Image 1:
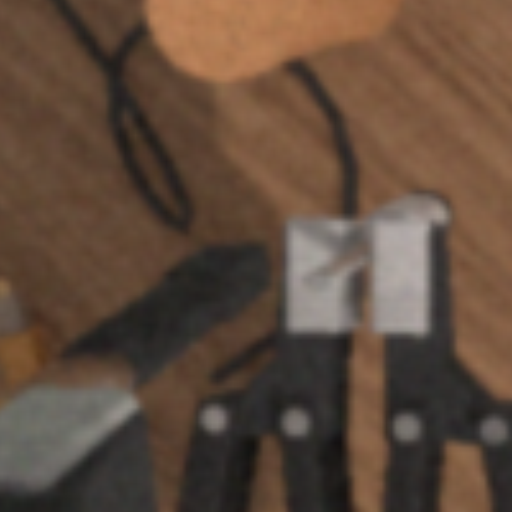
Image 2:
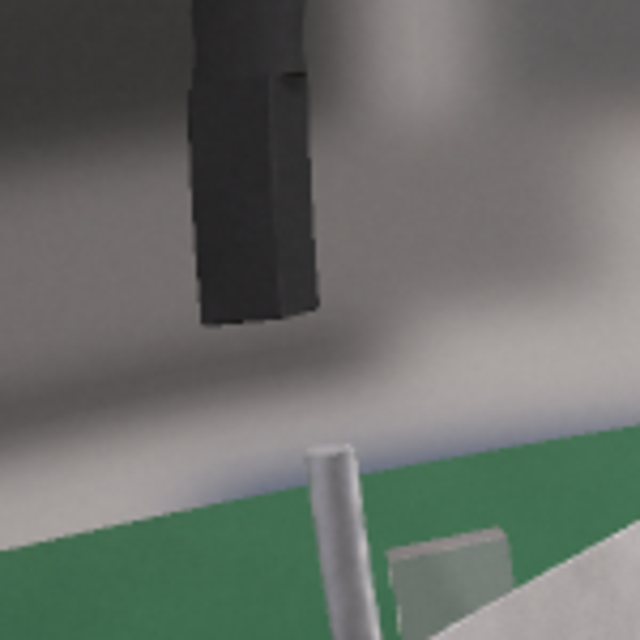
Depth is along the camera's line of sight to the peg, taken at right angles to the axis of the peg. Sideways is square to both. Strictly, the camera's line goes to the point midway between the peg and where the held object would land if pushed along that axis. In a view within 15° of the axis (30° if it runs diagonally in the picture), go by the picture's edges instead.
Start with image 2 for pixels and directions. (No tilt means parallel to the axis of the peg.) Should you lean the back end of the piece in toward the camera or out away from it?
away
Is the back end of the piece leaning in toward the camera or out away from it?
toward
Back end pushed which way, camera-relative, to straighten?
Away from the camera.
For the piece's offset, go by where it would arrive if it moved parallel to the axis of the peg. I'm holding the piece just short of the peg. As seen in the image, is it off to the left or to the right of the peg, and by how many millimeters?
To the left, 5 mm
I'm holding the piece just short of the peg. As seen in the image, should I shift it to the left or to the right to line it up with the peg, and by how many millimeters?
To the right, 5 mm
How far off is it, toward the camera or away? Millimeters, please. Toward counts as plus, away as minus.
-8 mm
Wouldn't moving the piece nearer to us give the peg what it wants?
Yes
